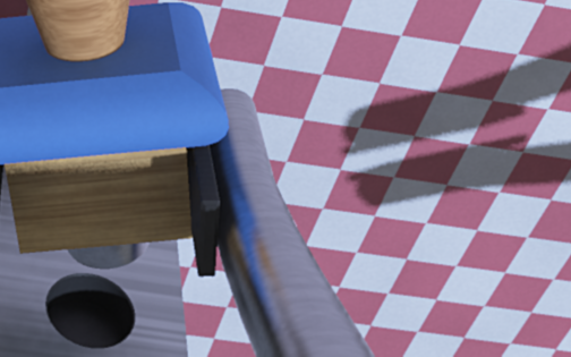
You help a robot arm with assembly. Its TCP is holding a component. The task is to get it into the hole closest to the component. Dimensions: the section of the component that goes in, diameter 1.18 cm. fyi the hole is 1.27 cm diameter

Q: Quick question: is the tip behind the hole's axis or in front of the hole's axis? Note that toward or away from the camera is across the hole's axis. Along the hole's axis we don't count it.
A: Behind
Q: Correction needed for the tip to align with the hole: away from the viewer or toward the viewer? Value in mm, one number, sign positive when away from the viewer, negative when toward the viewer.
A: -1.7
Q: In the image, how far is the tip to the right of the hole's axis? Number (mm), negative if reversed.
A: -0.6
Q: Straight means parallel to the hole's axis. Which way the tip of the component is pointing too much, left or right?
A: It points too much to the right.
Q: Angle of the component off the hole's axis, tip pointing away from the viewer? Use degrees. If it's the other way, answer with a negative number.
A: -5
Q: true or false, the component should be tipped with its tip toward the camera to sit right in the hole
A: false
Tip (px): (108, 242)
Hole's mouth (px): (90, 309)
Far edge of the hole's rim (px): (101, 277)
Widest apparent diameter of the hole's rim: 89 px
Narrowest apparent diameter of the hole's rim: 69 px
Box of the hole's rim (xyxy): [47, 274, 133, 346]
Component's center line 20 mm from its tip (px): (93, 119)
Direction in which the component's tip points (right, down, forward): [0.11, 0.90, 0.43]
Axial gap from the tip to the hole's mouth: 12.2 mm
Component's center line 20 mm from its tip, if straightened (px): (143, 136)
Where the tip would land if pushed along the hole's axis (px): (89, 299)
